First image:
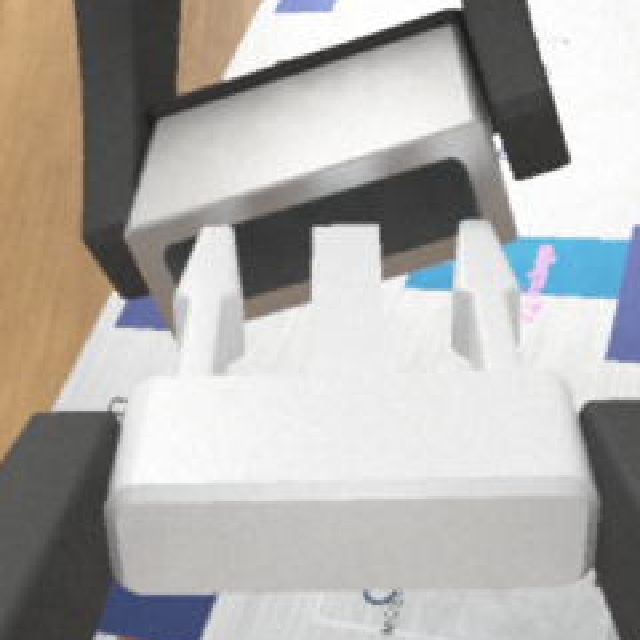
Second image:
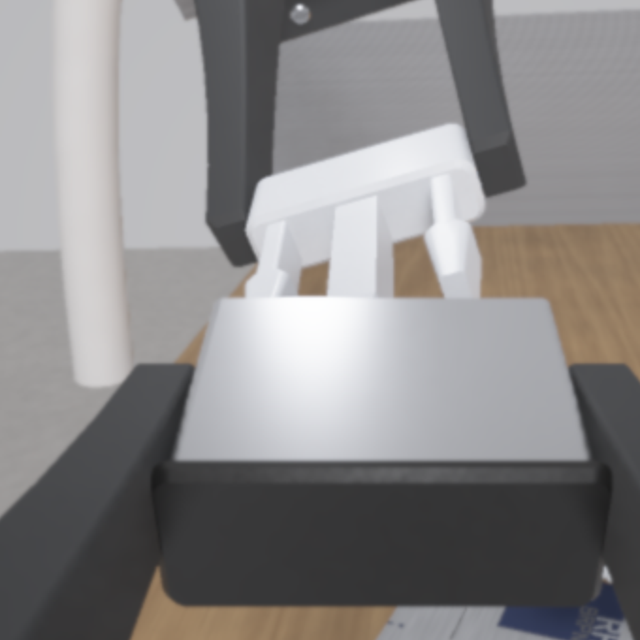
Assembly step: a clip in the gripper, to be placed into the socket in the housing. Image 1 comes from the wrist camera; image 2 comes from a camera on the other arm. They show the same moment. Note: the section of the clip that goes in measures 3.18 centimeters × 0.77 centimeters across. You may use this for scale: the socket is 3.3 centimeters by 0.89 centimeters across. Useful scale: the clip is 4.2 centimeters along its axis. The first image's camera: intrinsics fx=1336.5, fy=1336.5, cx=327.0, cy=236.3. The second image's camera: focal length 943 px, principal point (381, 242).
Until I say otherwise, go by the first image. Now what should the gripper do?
Roll the clip 18 degrees anticlockwise, as seen from its tail end. Shift the clip 2.5 mm to the left and 0.7 mm away from the viewer. Then push it straight in.
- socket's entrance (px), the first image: (321, 237)
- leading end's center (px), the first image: (346, 257)
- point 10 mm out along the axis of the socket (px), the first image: (320, 287)
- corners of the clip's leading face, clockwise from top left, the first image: (200, 226), (491, 220), (488, 287), (206, 293)
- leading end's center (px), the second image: (360, 324)
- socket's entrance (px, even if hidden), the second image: (381, 348)
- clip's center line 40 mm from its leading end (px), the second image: (365, 183)
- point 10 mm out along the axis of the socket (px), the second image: (381, 302)
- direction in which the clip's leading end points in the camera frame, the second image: [0.00, 0.50, -0.87]
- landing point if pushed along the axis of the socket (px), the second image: (359, 350)
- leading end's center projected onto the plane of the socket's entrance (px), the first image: (345, 231)
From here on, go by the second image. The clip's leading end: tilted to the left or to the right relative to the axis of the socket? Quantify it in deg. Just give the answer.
0 degrees
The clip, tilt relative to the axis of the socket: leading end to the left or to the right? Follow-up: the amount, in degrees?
0 degrees
